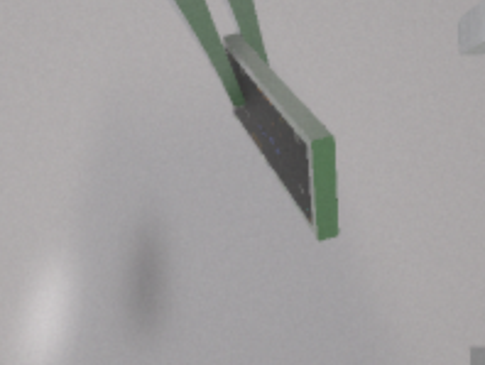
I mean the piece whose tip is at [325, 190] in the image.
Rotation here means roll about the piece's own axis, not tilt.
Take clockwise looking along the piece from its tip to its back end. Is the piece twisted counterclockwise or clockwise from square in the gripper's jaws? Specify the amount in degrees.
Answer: clockwise, 7 deg
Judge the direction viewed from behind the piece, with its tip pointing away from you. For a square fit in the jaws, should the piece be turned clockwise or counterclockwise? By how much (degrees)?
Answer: clockwise, 7 deg
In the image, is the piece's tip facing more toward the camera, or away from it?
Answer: toward
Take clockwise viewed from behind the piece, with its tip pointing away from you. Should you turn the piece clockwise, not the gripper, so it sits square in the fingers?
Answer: yes
